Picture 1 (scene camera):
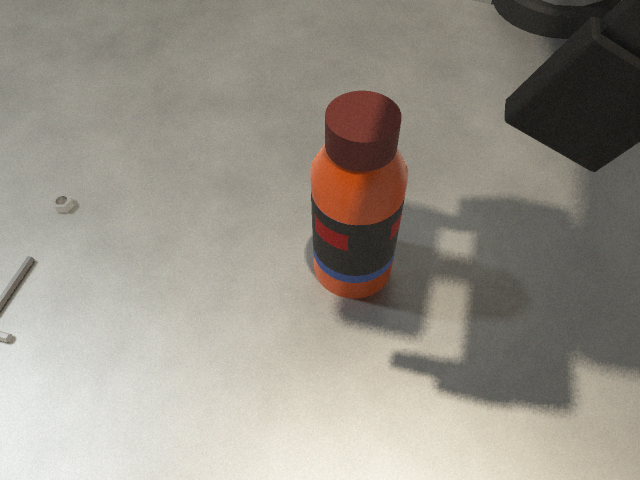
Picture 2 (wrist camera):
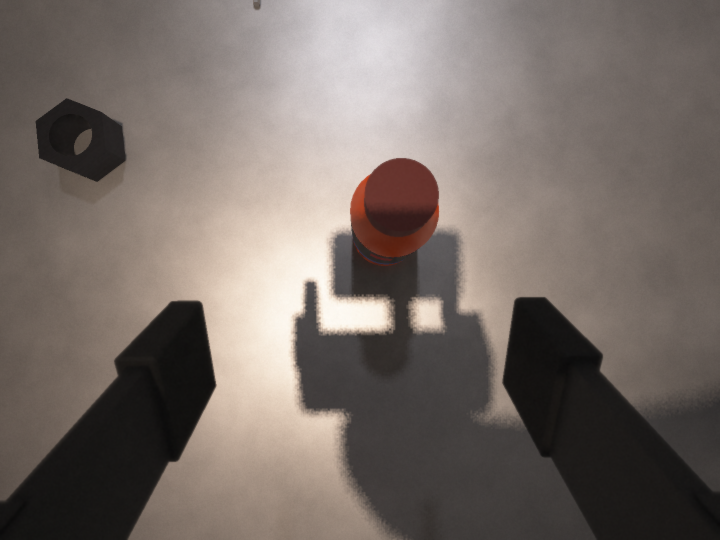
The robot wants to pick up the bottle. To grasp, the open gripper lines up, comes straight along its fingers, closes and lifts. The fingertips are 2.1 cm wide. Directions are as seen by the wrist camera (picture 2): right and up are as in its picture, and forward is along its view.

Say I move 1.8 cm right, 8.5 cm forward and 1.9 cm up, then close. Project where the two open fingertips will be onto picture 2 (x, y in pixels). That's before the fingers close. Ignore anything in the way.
(320, 268) and (477, 267)

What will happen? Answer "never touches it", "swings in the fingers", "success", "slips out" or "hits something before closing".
slips out
